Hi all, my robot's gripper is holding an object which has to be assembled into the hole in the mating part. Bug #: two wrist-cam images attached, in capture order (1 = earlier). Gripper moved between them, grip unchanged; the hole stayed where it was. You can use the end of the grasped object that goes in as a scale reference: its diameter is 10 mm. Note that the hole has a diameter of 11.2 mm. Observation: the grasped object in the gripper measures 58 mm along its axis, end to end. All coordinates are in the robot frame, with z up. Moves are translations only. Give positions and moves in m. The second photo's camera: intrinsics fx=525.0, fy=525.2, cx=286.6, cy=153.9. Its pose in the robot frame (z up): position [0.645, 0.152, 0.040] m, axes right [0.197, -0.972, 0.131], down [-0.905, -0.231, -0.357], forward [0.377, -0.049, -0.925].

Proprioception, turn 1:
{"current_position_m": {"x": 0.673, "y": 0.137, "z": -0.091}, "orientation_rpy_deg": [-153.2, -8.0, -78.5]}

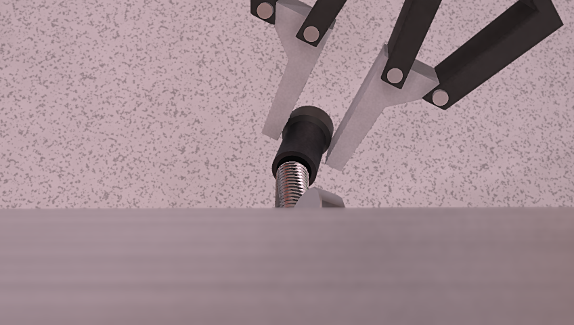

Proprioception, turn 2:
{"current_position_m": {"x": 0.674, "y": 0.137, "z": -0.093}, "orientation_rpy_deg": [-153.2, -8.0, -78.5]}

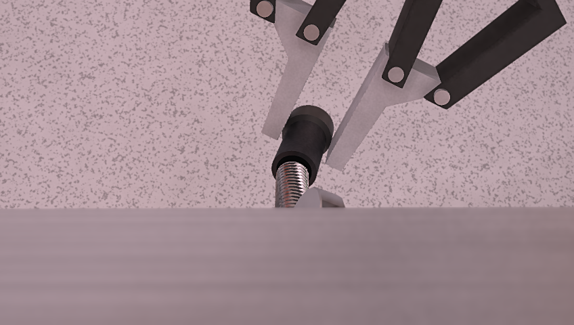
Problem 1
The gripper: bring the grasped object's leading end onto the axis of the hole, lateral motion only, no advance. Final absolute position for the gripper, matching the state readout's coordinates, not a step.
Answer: {"x": 0.674, "y": 0.137, "z": -0.093}
